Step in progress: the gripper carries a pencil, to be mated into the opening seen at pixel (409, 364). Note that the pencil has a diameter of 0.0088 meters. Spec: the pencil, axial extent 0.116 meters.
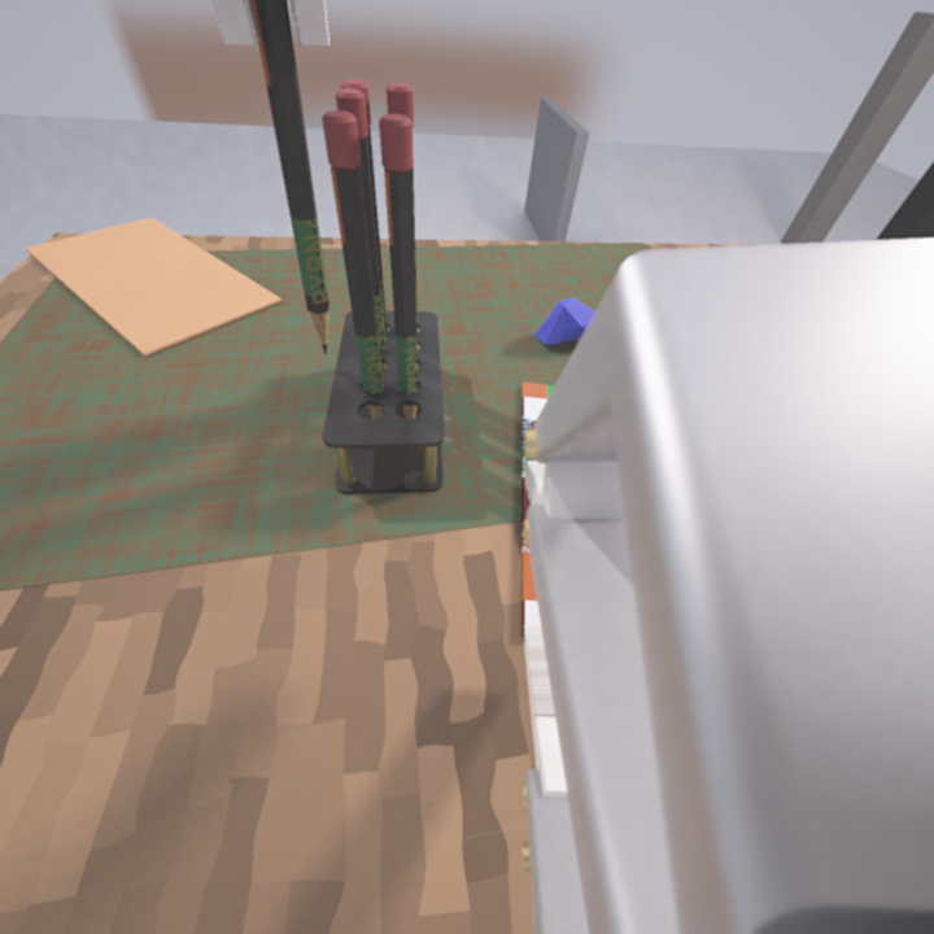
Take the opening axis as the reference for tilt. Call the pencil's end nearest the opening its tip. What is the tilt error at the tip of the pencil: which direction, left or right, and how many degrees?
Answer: Left, 3°

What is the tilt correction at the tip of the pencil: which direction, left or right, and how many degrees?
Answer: Right, 3°

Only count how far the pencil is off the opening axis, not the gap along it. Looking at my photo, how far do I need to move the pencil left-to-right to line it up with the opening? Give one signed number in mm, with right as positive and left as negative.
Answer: +33.7 mm

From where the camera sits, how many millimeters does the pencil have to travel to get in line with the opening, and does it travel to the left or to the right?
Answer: 33.7 mm, to the right
